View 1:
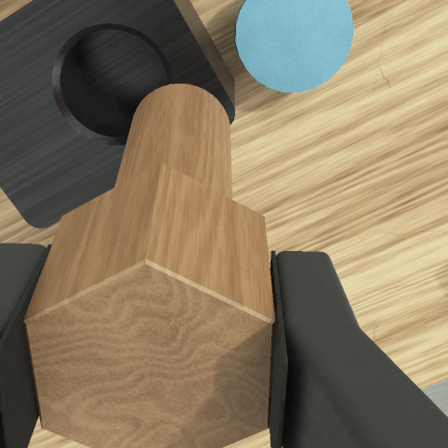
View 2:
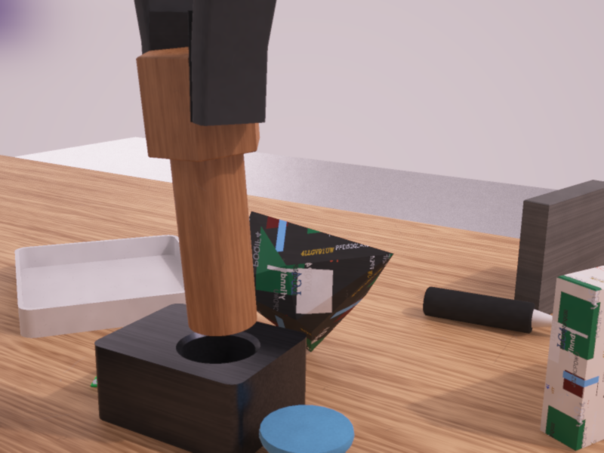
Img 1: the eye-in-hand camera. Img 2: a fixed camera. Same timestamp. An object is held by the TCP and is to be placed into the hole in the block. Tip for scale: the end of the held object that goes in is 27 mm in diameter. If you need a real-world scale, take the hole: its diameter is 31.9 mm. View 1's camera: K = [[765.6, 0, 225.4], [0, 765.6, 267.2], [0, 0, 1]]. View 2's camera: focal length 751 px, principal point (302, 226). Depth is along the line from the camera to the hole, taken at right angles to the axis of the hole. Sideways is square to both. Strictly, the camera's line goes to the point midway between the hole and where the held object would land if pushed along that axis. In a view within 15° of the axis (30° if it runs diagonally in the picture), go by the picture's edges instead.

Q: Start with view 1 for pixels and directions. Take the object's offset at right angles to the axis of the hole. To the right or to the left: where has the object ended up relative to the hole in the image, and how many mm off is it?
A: To the right, 22.2 mm
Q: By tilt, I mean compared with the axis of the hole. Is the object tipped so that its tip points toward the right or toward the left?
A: Its tip points toward the left.
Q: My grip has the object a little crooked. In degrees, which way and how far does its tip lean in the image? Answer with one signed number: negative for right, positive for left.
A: 3°
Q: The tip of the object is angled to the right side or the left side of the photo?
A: It is angled to the left side.
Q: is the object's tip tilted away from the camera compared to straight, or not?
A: no
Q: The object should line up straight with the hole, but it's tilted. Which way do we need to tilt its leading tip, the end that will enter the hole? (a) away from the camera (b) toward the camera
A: a
